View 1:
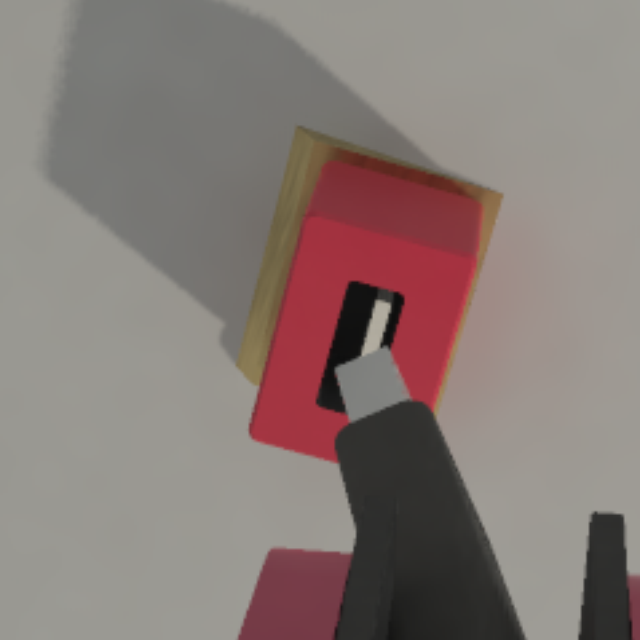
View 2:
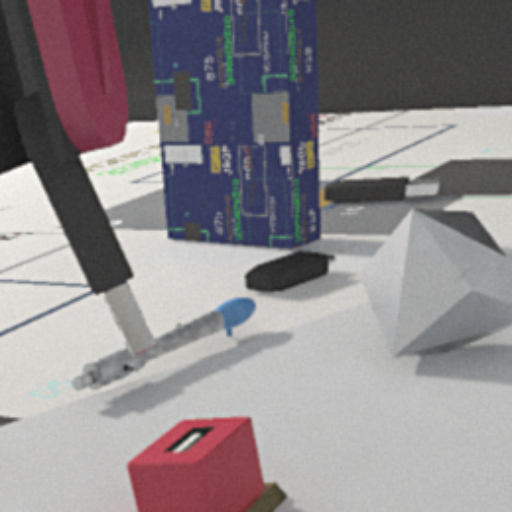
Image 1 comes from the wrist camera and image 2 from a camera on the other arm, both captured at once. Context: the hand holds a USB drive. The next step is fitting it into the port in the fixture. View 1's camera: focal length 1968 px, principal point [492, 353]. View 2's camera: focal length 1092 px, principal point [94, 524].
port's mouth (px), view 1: [359, 351]
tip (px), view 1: [388, 417]
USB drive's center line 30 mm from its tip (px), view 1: [456, 631]
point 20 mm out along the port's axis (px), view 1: [334, 452]
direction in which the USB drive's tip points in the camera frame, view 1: [-0.19, -0.44, 0.88]
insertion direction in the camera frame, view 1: [0.04, -0.40, 0.92]
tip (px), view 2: [142, 348]
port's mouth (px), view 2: [189, 439]
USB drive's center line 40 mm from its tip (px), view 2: [42, 132]
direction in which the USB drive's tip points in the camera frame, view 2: [0.43, 0.87, 0.22]
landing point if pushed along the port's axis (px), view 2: [164, 447]
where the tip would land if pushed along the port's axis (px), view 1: [407, 325]
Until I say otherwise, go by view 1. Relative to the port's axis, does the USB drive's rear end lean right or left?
right
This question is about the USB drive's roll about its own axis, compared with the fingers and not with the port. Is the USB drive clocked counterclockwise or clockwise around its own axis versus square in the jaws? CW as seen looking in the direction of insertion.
counterclockwise
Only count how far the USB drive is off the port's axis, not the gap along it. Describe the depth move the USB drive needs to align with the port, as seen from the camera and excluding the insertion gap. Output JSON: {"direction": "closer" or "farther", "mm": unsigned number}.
{"direction": "farther", "mm": 3.4}
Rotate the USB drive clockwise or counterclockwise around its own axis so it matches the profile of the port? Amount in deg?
clockwise, 36°
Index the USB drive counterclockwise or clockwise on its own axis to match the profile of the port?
clockwise
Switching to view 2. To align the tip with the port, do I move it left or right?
right
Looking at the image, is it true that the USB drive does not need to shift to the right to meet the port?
No
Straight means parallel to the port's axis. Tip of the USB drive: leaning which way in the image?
Right
